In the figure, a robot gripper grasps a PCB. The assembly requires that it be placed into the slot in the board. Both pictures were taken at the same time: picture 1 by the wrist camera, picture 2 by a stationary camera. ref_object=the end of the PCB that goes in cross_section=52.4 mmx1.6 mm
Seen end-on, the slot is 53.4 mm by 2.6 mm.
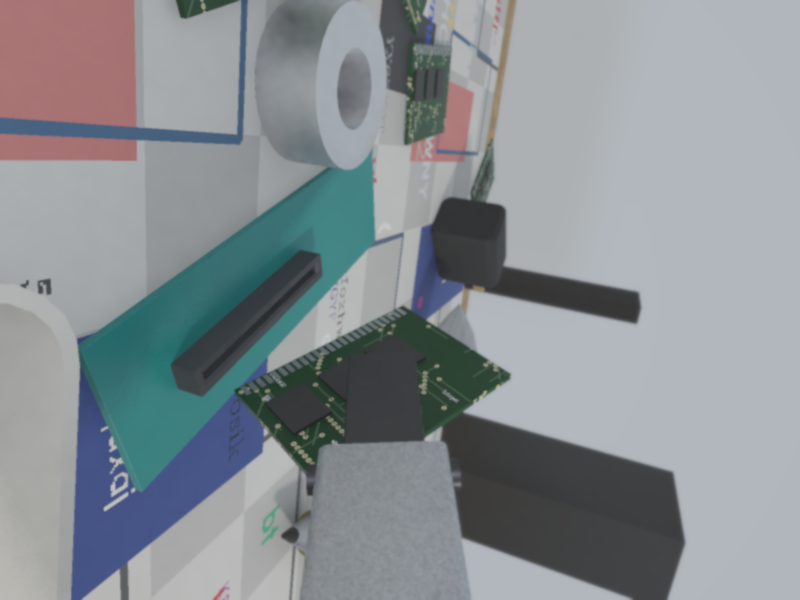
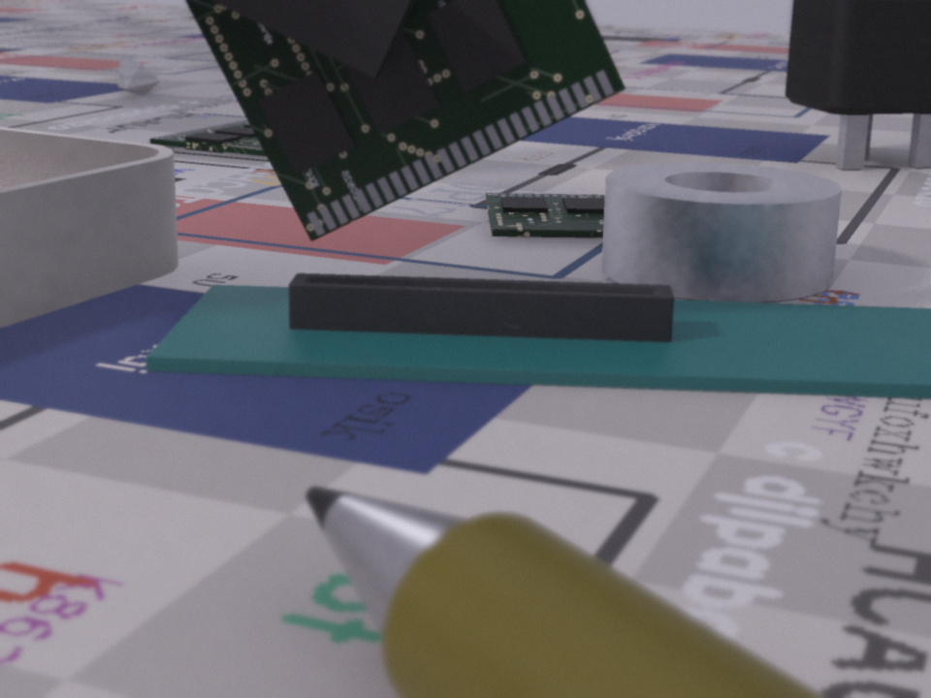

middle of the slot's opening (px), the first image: [269, 315]
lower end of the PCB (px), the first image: [326, 345]
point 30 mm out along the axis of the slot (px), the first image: [368, 341]
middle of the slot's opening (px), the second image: [481, 285]
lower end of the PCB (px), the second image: [465, 166]
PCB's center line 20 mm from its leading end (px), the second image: [405, 43]
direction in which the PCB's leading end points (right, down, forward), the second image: [0.44, 0.87, 0.21]
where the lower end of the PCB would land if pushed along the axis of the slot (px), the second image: [463, 289]
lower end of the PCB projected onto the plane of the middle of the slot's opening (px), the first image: [265, 329]
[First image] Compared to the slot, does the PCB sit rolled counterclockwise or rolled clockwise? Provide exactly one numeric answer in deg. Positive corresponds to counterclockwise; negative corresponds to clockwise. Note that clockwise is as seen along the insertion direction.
0.0
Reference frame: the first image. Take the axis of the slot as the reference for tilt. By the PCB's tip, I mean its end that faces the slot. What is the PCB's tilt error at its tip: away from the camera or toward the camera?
The tip is off by 21.9° away from the camera.
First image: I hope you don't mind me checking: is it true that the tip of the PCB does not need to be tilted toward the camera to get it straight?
No
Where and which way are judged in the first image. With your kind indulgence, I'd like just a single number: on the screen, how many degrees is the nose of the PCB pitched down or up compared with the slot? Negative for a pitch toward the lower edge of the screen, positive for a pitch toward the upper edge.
+17.0°
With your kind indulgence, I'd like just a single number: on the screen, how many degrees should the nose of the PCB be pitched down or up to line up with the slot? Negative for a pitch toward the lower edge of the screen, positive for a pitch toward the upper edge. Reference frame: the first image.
-17.0°
